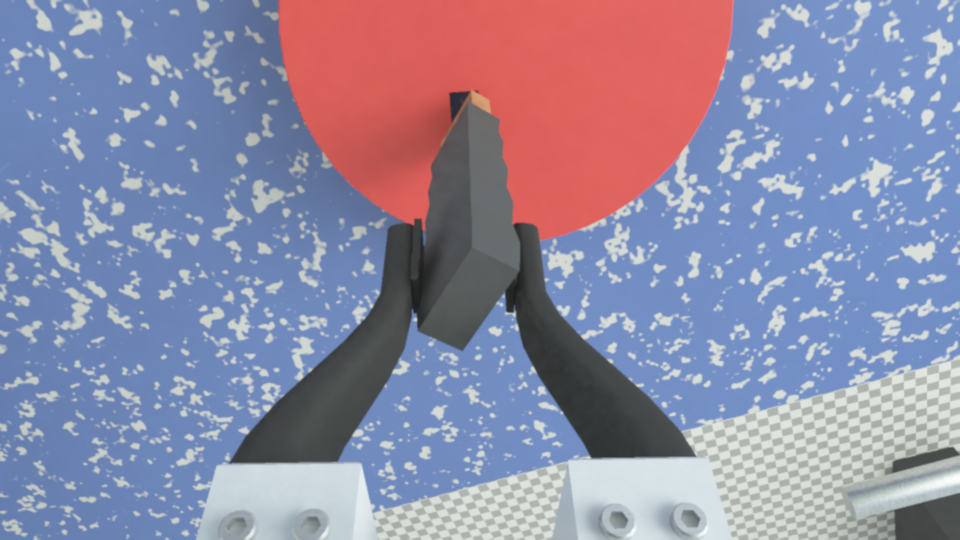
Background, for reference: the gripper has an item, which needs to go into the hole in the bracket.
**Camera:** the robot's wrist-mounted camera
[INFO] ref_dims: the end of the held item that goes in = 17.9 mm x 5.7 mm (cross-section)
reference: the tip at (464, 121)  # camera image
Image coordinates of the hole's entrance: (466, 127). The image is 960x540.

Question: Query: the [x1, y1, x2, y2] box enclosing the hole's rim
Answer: [449, 90, 482, 161]

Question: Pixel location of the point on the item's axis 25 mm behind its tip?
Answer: (464, 153)

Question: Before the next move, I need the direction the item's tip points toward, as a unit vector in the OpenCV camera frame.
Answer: [-0.03, -0.51, 0.86]

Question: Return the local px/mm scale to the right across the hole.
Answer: 3.5

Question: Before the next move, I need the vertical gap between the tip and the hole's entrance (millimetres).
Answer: 0

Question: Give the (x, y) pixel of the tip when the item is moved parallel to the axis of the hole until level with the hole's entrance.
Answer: (464, 121)

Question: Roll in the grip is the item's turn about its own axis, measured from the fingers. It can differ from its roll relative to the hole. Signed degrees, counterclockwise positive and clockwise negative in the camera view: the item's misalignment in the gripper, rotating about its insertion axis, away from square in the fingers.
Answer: -30°

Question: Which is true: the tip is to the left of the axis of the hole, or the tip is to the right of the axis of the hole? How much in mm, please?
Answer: 1 mm left

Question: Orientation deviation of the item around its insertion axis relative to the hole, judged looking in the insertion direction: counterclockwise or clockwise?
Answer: clockwise

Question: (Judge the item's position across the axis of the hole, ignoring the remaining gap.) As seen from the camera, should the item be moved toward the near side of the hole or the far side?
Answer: far

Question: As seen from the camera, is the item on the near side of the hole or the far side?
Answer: near
